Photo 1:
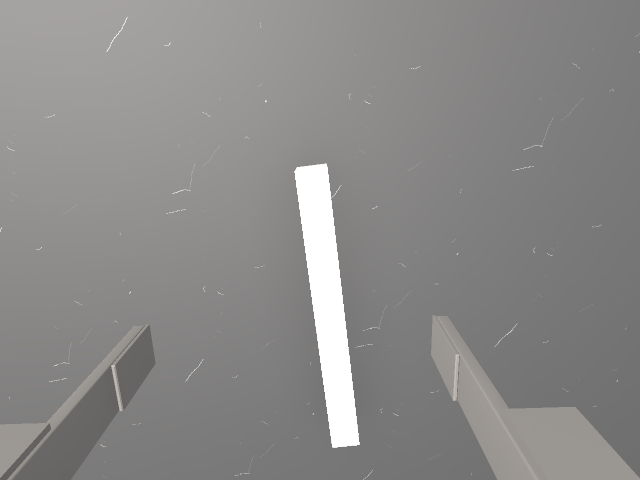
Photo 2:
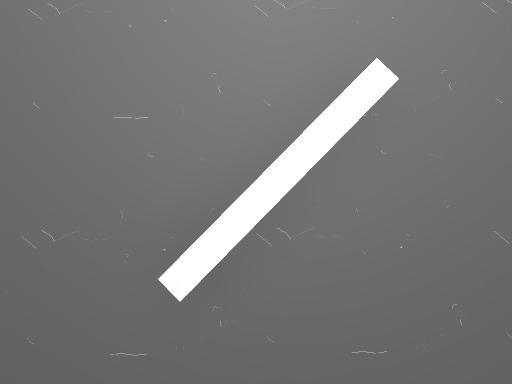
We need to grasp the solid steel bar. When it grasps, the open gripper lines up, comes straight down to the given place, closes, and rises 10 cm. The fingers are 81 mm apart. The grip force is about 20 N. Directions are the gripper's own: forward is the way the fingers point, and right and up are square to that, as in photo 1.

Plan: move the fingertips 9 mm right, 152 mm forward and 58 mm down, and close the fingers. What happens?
It's held firmly, and lifts cleanly.

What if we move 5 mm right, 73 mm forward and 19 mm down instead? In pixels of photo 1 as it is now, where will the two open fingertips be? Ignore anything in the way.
(228, 301) and (401, 296)

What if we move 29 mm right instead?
(251, 341) and (530, 332)
